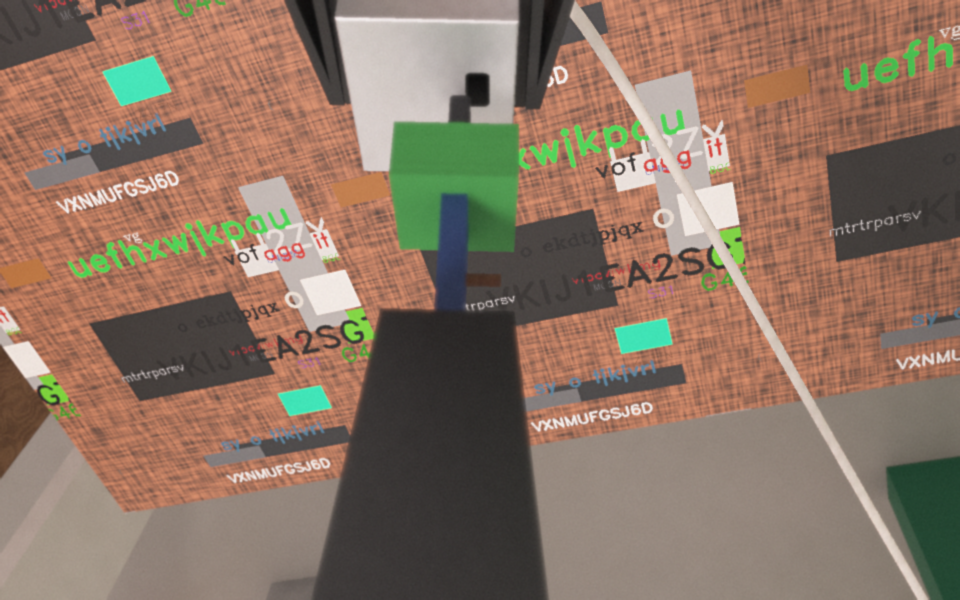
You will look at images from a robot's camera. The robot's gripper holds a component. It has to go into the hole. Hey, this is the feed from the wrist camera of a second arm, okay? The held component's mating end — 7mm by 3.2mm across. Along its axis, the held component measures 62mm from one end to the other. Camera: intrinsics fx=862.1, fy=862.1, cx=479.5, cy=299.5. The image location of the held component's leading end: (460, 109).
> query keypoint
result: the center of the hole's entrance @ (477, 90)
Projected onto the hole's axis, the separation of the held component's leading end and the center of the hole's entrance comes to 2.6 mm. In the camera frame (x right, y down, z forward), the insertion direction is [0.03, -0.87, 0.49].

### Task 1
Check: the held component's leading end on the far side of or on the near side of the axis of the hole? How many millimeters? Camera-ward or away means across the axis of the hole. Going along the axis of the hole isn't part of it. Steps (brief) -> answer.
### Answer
Tip at (460, 109), hole at (477, 90)
Gap along the axis ≈ 2.6 mm
Pushed straight in, it lands at (461, 97)
Its miss has a component of 7.9 px to the far side
Scale that way ≈ 4.43 px/mm
Offset = 7.9 / 4.43 = 1.8 mm
Answer: far side, 1.8 mm

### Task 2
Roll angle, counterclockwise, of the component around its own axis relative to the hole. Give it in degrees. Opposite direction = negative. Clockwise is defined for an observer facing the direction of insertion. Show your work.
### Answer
Across its tip, its midline runs from (450, 109) to (470, 110)
Matched to the hole, that would run from (450, 109) to (470, 110)
So it's rolled about 0°
Answer: 0

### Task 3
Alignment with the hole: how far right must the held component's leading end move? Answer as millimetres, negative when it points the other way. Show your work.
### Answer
Tip at (460, 109), hole at (477, 90)
Gap along the axis ≈ 2.6 mm
Pushed straight in, it lands at (461, 97)
Its miss has a component of 16.2 px left
Scale that way ≈ 6.35 px/mm
Offset = 16.2 / 6.35 = 2.6 mm
Answer: 2.6

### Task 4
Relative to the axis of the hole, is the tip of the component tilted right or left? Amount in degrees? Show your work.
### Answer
Tip at (460, 109)
30 mm back along its center line: (452, 273)
If it were straight, that would be at (452, 273)
The difference has a component of 0.0 px right
At about 7.16 px/mm, that's 0.0 / 7.16 = 0.0 mm
Its back end leans asin(0.0 / 30) = 0° that way
Answer: 0 degrees
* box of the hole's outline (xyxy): [465, 73, 489, 106]
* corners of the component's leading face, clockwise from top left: (449, 94), (470, 94), (471, 125), (450, 124)
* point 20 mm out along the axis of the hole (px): (473, 193)
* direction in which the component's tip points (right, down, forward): [0.03, -0.87, 0.49]
